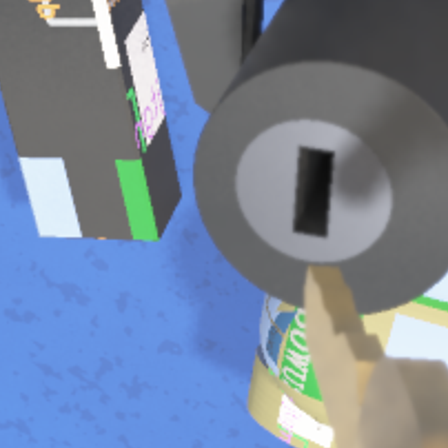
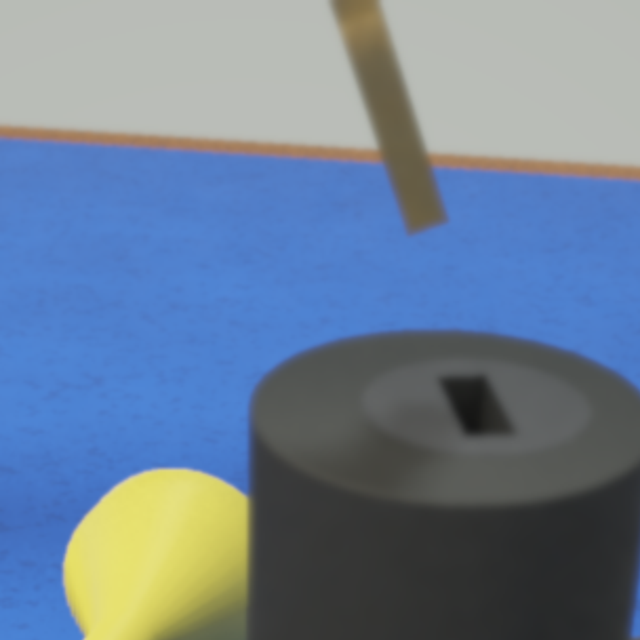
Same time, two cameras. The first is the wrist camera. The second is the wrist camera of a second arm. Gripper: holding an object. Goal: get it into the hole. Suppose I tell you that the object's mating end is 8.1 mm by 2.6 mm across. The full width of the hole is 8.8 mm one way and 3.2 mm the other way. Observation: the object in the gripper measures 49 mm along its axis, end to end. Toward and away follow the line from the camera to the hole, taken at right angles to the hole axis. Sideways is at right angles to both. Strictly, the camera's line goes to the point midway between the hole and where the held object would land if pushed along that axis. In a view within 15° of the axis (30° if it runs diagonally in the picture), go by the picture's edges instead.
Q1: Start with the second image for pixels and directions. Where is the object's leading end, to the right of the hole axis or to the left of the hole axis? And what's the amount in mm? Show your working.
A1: Leading end at [425, 219], hole at [475, 405]
Gap along the axis ≈ 11.6 mm
Pushed straight in, it lands at [415, 397]
Its miss has a component of 60.9 px to the left
Scale that way ≈ 16.08 px/mm
Offset = 60.9 / 16.08 = 3.8 mm
So: Left, 3.8 mm
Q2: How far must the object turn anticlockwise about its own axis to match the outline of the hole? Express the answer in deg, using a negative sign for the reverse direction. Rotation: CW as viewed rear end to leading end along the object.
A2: 4
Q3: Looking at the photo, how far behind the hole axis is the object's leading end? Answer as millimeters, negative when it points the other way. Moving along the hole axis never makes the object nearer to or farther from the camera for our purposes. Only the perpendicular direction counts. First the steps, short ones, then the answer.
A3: The second image: leading end at [425, 219], hole at [475, 405]
The first image: leading end at [321, 279], hole at [313, 192]
Let g be the gap along the axis, d the offset away from the second image's camera, and s the offset to the right in the second image
s ≈ -3.8 mm
In the second image it looks 10.8 mm out along the axis: 0.91 g + 0.42 d + 0.01 s = 10.8
In the first image it looks 6.2 mm out along the axis: 0.51 g + 0.86 d + 0.09 s = 6.2
Solving: g = 11.6 mm, d = 0.7 mm
So: 0.7
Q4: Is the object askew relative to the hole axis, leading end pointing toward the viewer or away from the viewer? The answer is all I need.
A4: Away
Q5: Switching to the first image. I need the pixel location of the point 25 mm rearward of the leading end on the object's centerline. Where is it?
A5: [371, 431]
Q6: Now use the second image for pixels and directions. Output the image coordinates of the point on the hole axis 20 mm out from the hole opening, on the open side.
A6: [501, 84]
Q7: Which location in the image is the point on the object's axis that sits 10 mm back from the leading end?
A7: [377, 69]
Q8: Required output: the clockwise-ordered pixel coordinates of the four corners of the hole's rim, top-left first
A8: [436, 377], [485, 375], [517, 435], [464, 437]
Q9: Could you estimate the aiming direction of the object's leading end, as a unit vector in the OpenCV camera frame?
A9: [0.33, 0.74, 0.59]
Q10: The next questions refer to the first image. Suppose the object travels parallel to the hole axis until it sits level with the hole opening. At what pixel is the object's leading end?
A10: [350, 214]
